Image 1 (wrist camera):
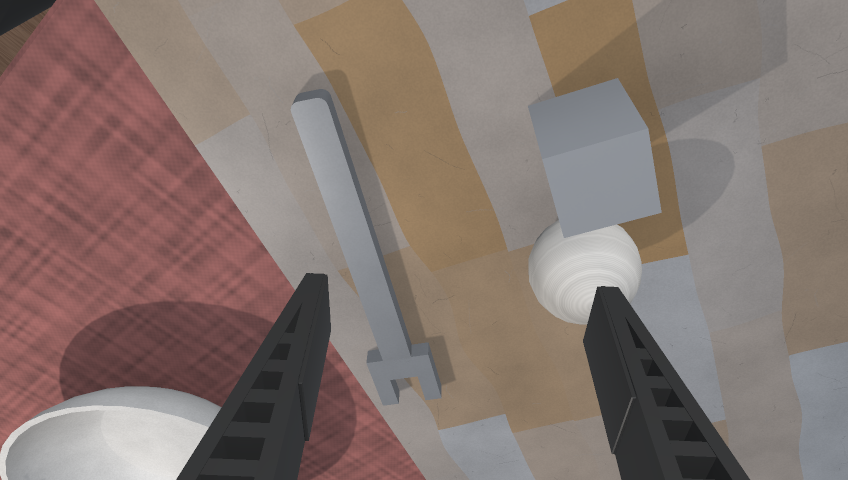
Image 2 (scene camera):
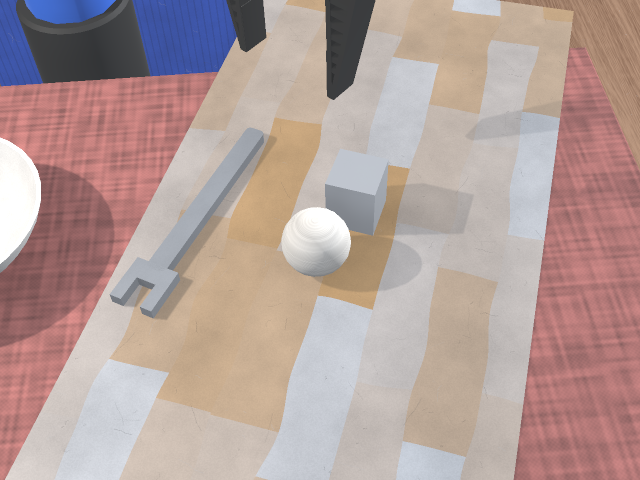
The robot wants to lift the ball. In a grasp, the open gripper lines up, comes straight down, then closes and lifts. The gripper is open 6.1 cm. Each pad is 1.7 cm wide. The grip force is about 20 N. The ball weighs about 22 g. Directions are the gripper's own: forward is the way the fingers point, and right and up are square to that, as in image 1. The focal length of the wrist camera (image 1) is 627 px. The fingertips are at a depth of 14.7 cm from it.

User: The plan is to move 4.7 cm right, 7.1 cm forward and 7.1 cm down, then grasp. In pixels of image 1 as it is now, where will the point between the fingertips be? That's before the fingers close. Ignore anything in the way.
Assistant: [562, 325]

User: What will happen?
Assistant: A finger catches its edge, and pushes it aside.

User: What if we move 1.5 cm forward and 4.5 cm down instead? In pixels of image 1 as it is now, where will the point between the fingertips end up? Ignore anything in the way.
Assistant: [447, 388]

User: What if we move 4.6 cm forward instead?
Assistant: [455, 202]

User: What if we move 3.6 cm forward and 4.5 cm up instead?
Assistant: [469, 67]

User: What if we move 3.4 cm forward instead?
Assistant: [456, 225]

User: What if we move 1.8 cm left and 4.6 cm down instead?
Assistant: [382, 429]

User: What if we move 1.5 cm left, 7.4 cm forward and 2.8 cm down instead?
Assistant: [407, 226]
